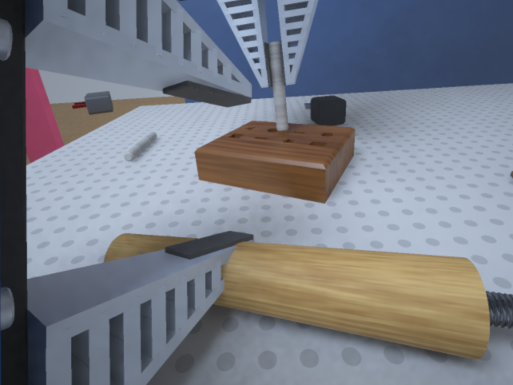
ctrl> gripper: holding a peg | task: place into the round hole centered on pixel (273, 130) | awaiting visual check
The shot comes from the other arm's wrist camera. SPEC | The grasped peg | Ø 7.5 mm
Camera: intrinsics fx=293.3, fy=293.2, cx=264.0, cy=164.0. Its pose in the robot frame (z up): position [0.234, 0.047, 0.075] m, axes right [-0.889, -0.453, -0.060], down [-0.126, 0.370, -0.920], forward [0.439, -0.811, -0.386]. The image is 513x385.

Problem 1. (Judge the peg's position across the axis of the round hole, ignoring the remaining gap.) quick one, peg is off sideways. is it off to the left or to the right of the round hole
to the right
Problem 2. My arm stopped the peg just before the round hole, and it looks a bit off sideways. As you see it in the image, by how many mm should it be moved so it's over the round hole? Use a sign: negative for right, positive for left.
+6 mm
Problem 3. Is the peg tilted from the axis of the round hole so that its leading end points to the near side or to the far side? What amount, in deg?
near side, 7 deg
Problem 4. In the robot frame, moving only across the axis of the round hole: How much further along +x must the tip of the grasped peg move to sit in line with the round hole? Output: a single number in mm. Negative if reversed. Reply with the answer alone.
+8
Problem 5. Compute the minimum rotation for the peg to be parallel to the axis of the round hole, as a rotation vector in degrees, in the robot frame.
[-5, -6, 0]
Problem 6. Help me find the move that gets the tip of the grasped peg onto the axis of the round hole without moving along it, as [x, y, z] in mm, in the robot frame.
[7.6, -2.2, 0.0]
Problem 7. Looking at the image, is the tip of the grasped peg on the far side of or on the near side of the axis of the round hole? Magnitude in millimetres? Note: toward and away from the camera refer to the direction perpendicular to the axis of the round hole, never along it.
Hard to tell from this view: somewhere between 8 mm to the near side and 2 mm to the far side. I'd look again from closer, or from another side.
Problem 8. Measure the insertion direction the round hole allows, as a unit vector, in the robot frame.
[0.00, 0.00, -1.00]
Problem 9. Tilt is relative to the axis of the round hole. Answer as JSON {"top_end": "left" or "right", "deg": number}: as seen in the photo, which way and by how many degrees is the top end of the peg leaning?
{"top_end": "left", "deg": 3}
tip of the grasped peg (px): (282, 131)
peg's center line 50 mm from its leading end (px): (275, 48)
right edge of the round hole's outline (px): (280, 129)
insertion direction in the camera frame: [0.06, 0.92, 0.39]
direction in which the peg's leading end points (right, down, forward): [0.11, 0.96, 0.26]
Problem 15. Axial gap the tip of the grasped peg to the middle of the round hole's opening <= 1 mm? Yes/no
yes
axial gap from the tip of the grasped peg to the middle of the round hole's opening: 0 mm
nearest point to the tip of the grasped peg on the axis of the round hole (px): (273, 129)
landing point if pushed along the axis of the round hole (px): (282, 132)
